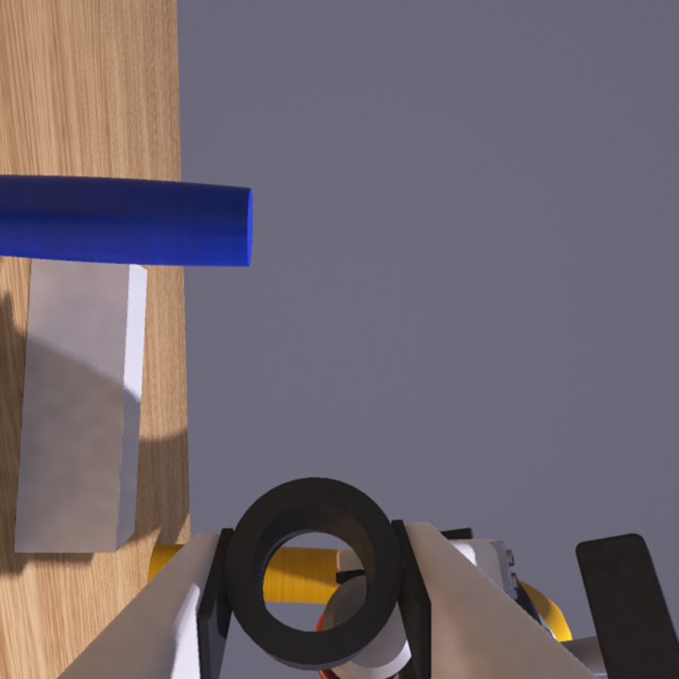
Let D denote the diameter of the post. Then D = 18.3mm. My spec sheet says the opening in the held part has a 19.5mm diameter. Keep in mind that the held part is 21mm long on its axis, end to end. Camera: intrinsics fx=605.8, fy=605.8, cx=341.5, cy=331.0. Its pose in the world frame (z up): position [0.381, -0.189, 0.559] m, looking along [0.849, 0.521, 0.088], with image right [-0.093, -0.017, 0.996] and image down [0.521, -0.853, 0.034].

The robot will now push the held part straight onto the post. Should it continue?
Not yet. Shift the held part 10.7 mm to the right and 6.3 mm toward the bottom of the picture. Then push it straight on.
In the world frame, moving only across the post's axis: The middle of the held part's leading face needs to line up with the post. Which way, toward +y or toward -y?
-y
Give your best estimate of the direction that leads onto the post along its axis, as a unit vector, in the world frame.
[1.00, 0.00, 0.06]
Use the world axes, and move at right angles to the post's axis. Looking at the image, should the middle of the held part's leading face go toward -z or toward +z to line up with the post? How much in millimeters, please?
+z, 10.5 mm
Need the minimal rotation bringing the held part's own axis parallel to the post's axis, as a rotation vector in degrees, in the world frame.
[0, 0, 0]
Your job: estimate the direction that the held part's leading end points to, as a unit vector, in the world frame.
[1.00, 0.00, 0.06]
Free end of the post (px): (370, 624)
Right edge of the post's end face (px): (408, 624)
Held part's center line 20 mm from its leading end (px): (314, 564)
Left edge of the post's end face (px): (333, 624)
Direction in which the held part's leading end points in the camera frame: [-0.03, 0.52, 0.85]
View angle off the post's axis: 7°
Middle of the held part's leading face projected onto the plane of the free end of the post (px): (315, 588)
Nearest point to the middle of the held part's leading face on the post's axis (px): (372, 622)
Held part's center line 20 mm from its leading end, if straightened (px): (314, 564)
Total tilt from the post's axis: 0°
